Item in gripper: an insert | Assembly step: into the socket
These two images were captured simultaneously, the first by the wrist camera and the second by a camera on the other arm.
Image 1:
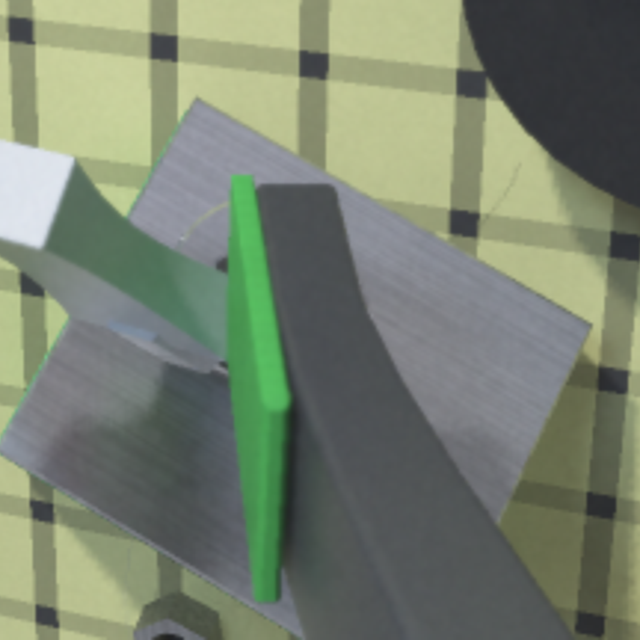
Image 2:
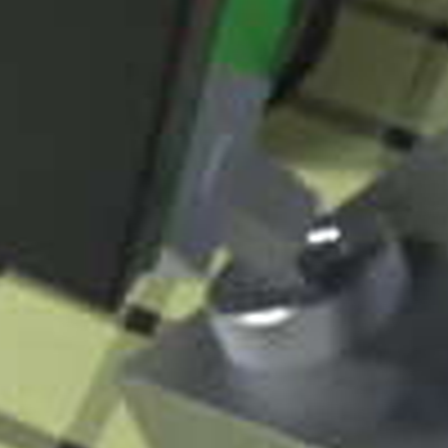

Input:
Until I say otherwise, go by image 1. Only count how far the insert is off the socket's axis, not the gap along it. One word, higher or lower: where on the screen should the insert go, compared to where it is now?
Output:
higher
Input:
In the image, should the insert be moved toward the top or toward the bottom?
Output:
Top
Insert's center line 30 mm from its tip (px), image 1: (37,224)
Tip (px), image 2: (282,224)
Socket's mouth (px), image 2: (294,261)
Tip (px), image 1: (201,327)
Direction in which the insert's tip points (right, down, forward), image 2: [0.73, 0.44, 0.52]
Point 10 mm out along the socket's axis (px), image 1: (273,279)
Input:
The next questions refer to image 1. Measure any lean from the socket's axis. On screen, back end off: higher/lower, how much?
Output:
Higher, 13°
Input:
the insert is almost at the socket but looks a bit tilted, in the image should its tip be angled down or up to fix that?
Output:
its tip should be angled up.
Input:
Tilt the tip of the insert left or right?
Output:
Left
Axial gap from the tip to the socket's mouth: 0.69 cm
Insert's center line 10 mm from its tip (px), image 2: (196,172)
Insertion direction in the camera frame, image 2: [0.41, 0.86, 0.30]
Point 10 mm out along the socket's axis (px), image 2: (251,163)
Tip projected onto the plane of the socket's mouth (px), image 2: (313,295)
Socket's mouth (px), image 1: (259,287)
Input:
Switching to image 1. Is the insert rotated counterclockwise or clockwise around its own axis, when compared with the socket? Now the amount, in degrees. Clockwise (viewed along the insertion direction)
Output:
Counterclockwise, 11°
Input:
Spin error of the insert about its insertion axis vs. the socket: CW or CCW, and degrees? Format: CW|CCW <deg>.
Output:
CCW 11
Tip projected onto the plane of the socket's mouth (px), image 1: (194,331)
